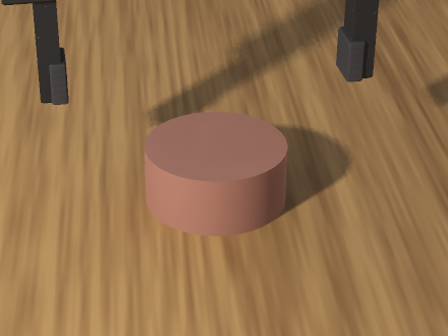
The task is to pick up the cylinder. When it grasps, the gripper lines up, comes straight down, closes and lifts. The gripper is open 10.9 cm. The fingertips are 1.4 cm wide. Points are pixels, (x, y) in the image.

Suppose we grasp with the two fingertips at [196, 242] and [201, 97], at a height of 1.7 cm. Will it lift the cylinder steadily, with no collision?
Yes
